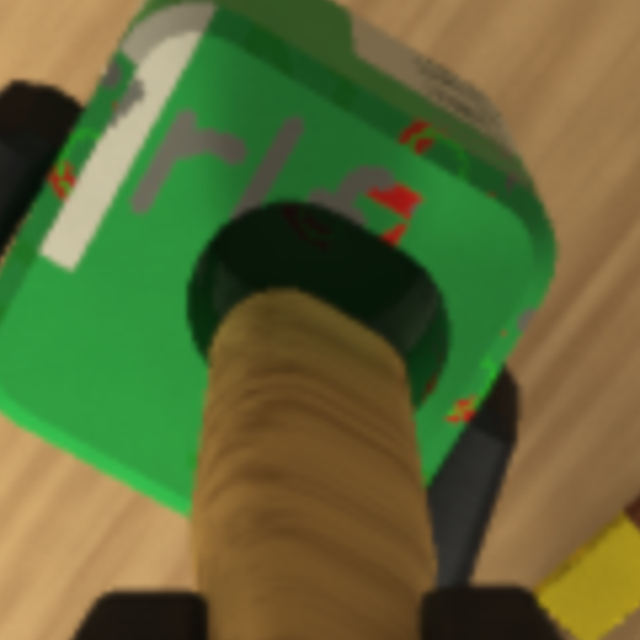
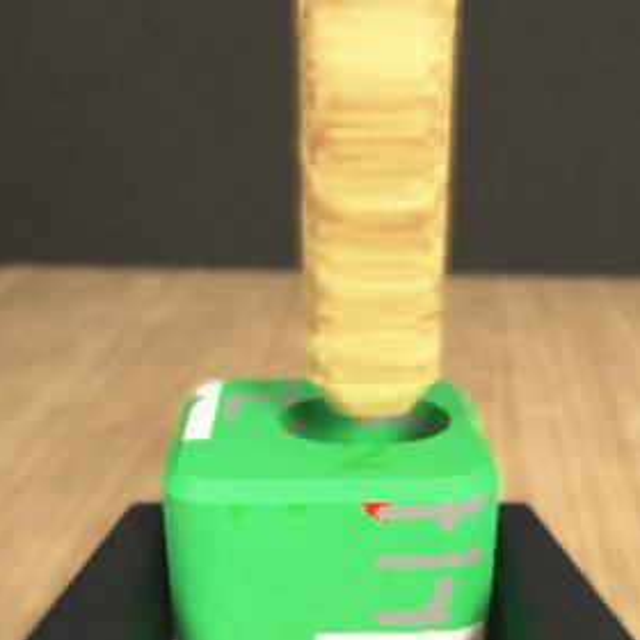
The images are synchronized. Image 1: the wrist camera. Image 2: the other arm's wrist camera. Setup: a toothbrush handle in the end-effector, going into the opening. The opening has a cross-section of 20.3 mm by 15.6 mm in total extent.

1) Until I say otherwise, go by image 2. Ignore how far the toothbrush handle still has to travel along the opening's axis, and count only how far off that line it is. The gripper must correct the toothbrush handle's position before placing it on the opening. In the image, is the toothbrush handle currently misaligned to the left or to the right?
To the right
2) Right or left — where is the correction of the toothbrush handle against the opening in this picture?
Left
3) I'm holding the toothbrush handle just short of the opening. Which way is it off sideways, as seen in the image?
Right.
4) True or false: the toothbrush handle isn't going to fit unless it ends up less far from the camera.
False
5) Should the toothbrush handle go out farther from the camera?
Yes
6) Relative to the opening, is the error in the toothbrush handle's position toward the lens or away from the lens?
Toward the lens
